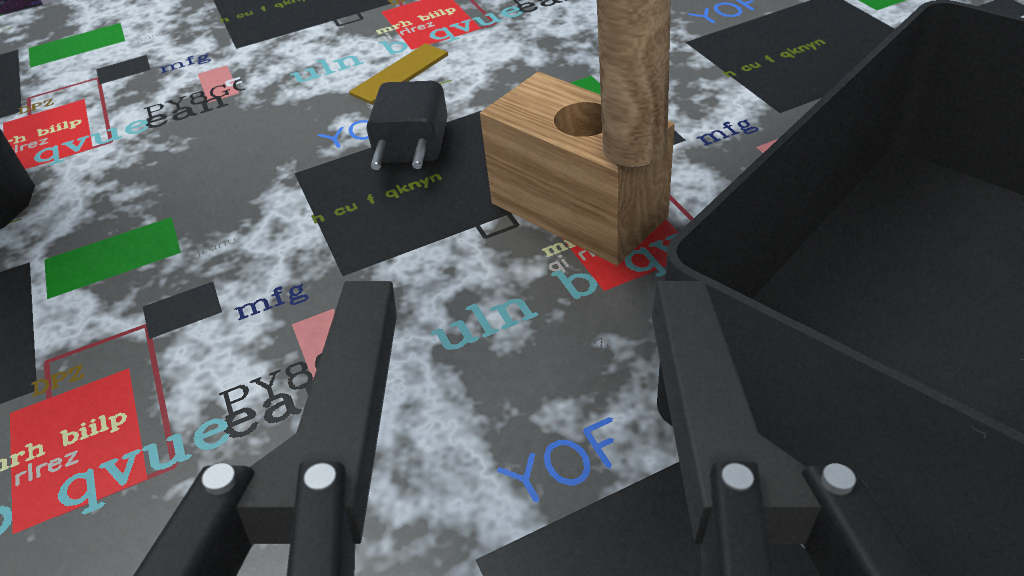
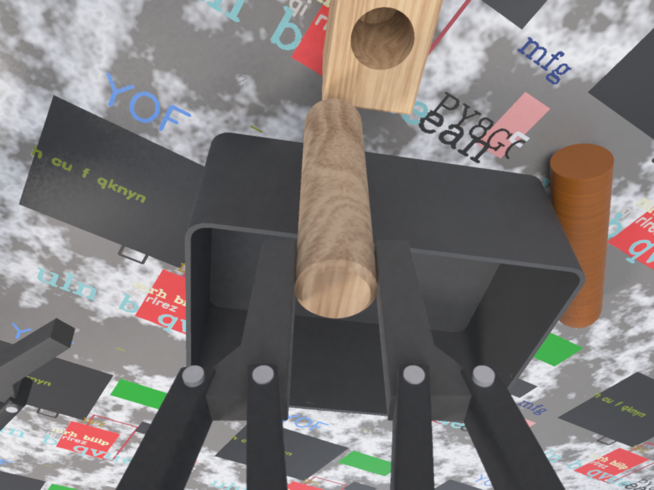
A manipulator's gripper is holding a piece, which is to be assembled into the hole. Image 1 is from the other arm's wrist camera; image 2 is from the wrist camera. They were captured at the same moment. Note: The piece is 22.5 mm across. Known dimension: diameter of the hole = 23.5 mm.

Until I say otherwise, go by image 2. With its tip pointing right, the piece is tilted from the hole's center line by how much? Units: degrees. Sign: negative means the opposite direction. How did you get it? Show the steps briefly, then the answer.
Tip at [333, 122]
50 mm back along its center line: [334, 196]
If it were straight, that would be at [334, 200]
The difference has a component of 0.8 px right
At about 3.03 px/mm, that's 0.8 / 3.03 = 0.3 mm
Its rear end leans asin(0.3 / 50) = 0° that way
Answer: 0

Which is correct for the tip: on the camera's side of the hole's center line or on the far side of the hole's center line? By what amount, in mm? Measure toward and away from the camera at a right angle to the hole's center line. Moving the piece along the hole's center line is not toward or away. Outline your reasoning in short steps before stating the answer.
Image 2: tip at [333, 122], hole at [382, 39]
Image 1: tip at [635, 152], hole at [584, 118]
Let g be the gap along the axis, d the offset away from image 2's camera, and s the offset to the right in image 2
s ≈ -21.2 mm
In image 2 it looks 26.1 mm out along the axis: 0.4 g + 0.91 d + 0.11 s = 26.1
In image 1 it looks -12.4 mm out along the axis: 0.83 g - 0.23 d + 0.51 s = -12.4
Solving: g = 6.0 mm, d = 28.6 mm
Answer: 28.6 mm to the far side

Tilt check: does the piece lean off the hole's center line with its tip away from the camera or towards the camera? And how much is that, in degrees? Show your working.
If it were straight, the piece would be seen about 31° from end-on
It's seen about 29° from end-on
Its rear end leans 31 - 29 = 2° towards the camera, so its tip points away from the camera
Answer: 2° away

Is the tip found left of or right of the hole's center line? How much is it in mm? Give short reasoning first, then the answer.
Tip at [333, 122], hole at [382, 39]
Gap along the axis ≈ 6.0 mm
Pushed straight in, it lands at [333, 114]
Its miss has a component of 55.1 px left
Scale that way ≈ 2.6 px/mm
Offset = 55.1 / 2.6 = 21.2 mm
Answer: 21.2 mm left
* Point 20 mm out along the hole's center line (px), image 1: [582, 73]
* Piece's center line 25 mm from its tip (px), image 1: [634, 90]
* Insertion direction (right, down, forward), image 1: [0.09, 0.70, 0.71]
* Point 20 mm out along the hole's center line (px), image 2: [386, 63]
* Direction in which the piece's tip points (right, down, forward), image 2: [0.00, -0.66, 0.75]
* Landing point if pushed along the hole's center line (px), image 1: [634, 165]

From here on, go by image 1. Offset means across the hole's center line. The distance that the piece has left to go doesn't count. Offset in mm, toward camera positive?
30.3 mm
